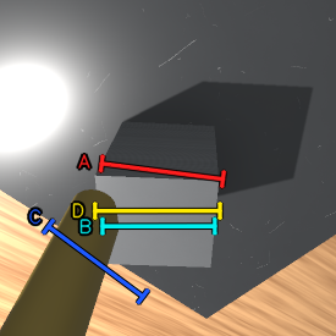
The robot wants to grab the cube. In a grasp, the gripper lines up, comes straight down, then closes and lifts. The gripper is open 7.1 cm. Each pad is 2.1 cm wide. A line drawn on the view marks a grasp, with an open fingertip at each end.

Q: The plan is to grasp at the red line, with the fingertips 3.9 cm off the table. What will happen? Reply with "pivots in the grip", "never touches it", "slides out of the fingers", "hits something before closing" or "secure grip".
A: secure grip
